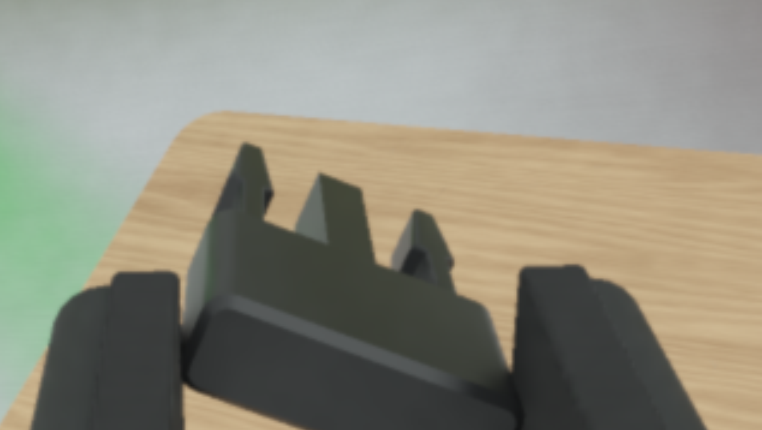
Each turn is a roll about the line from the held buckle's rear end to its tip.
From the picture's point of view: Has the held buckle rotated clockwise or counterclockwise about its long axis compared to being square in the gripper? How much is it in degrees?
23 degrees clockwise
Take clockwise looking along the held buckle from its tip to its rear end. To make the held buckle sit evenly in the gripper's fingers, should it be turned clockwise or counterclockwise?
Clockwise
